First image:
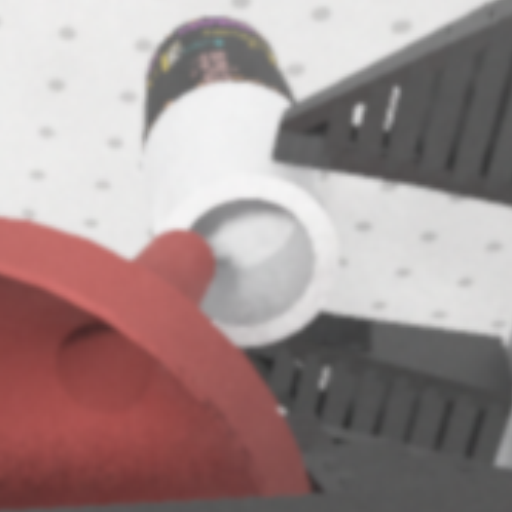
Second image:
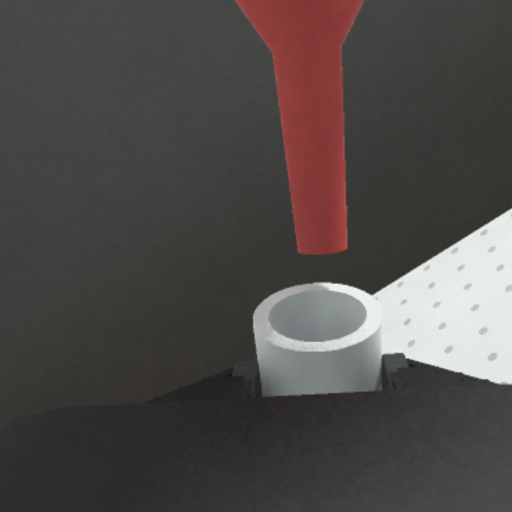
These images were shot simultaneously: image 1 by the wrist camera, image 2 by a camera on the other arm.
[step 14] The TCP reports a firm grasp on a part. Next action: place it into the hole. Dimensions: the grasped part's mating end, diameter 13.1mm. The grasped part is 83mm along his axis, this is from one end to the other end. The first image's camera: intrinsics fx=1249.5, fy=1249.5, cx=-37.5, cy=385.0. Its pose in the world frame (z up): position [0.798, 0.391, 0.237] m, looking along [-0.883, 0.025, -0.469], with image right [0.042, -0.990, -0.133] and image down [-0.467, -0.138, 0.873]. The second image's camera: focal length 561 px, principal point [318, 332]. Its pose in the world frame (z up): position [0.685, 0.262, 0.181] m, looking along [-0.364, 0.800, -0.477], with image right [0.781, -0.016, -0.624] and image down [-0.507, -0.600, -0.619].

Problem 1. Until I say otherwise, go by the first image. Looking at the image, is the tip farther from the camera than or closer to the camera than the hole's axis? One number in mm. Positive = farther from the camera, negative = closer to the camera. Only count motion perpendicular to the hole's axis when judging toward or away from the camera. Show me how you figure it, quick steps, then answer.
The first image: tip at [179, 264], hole at [245, 263]
The second image: tip at [322, 249], hole at [317, 314]
Let g be the gap along the axis, d the offset away from the first image's camera, and s the offset to the right in the first image
s ≈ -9.2 mm
In the first image it looks -1.7 mm out along the axis: 0.34 g + 0.94 d + 0.07 s = -1.7
In the second image it looks 13.6 mm out along the axis: 0.85 g - 0.15 d - 0.5 s = 13.6
Solving: g = 9.8 mm, d = -4.7 mm
=> -4.7

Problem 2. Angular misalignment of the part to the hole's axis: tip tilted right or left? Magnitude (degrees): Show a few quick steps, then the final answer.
Tip at [179, 264]
50 mm back along its center line: [70, 412]
If it were straight, that would be at [186, 422]
The difference has a component of 113.8 px left
At about 9.42 px/mm, that's 113.8 / 9.42 = 12.1 mm
Its back end leans asin(12.1 / 50) = 14° that way, so its tip points right
=> Right, 14°
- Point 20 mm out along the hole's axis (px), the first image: [254, 313]
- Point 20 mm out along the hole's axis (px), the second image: [312, 222]
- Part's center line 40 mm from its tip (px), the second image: [305, 38]
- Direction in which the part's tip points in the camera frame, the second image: [0.08, 0.94, 0.33]
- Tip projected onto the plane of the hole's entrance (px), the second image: [324, 289]
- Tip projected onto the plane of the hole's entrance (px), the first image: [178, 242]
